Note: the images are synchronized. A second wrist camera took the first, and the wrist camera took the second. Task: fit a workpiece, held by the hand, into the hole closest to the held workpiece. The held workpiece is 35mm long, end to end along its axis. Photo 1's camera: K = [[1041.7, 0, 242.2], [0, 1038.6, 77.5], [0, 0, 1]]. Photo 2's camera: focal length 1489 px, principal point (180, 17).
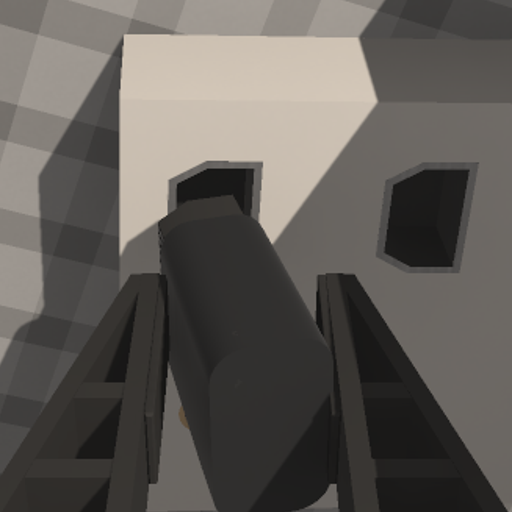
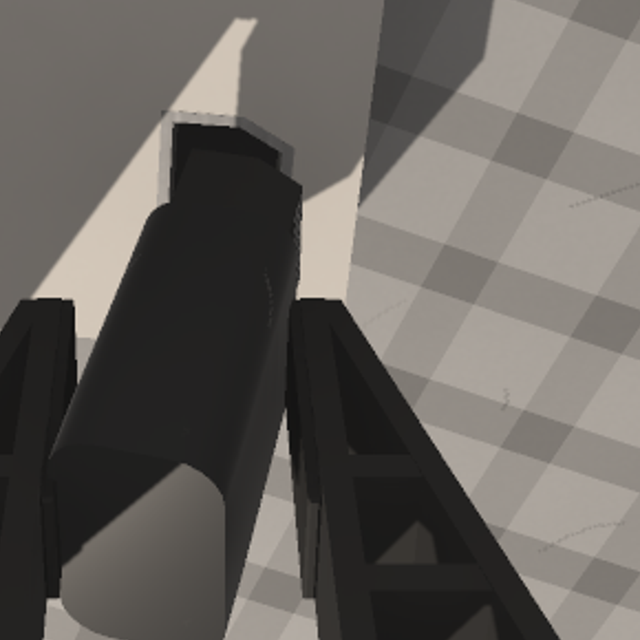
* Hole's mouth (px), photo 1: (213, 219)
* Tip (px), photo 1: (196, 252)
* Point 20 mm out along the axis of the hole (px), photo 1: (221, 316)
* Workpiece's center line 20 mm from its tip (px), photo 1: (234, 342)
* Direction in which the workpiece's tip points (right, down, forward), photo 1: [-0.25, -0.35, 0.90]
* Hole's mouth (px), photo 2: (223, 198)
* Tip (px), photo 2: (247, 223)
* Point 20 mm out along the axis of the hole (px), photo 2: (211, 341)
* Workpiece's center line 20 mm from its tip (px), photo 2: (192, 390)
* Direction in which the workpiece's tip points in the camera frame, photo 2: [0.25, -0.54, 0.81]
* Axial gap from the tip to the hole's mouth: 5.5 mm
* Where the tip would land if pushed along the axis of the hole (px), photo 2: (249, 188)
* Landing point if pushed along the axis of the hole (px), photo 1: (195, 228)
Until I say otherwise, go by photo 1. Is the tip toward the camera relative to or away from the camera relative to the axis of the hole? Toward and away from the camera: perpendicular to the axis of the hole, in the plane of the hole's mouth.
Away
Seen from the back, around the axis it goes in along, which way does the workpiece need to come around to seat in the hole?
Clockwise
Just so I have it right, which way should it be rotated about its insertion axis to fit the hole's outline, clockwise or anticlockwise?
Clockwise
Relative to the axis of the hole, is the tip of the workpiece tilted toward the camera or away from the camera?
Away
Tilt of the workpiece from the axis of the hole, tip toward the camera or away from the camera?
Away
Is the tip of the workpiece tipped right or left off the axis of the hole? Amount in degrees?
11° left
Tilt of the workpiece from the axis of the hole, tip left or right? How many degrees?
11° left
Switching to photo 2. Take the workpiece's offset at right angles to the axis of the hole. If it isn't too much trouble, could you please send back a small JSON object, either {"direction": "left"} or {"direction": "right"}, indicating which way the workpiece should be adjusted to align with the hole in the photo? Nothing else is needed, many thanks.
{"direction": "left"}
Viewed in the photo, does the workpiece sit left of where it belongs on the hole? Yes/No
No
